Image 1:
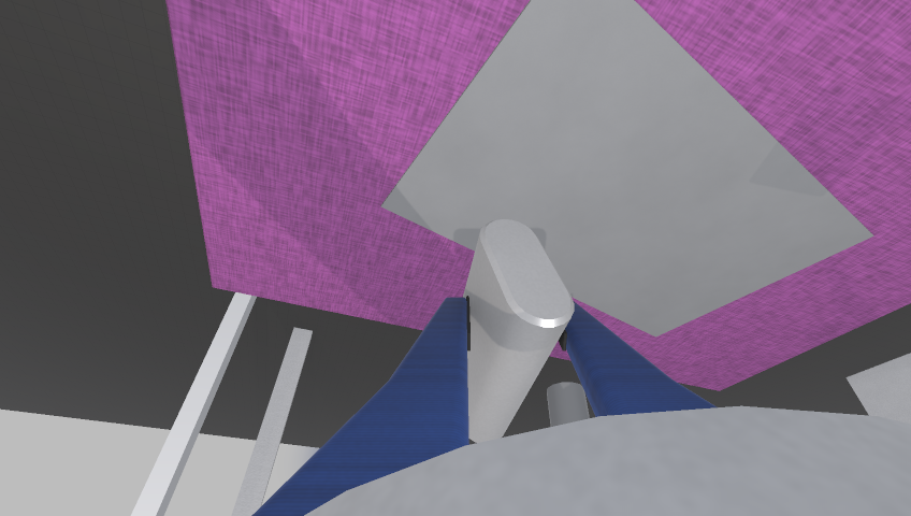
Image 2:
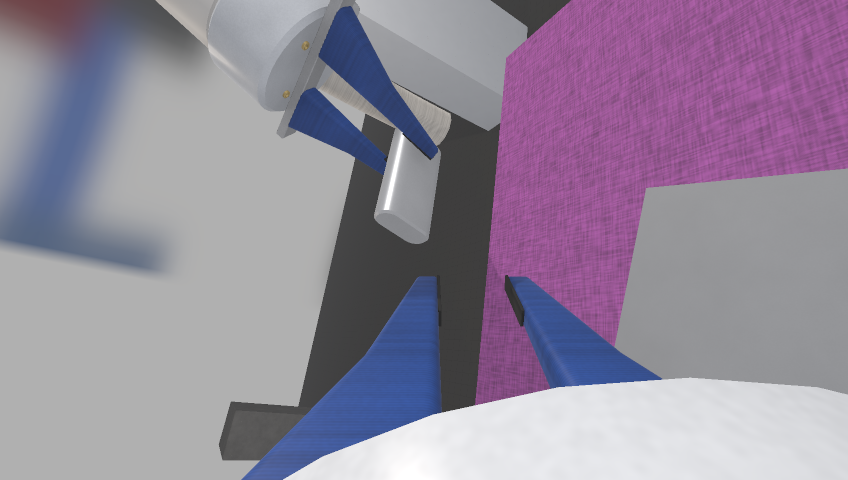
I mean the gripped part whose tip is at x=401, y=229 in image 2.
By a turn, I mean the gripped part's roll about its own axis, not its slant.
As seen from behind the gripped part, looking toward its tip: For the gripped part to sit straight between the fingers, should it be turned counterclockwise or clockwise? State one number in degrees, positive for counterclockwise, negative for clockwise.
-16
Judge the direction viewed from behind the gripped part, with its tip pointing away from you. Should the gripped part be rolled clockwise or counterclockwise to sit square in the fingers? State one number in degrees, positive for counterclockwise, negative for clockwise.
-16
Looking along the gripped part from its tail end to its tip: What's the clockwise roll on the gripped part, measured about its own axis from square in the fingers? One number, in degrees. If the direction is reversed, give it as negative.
-16
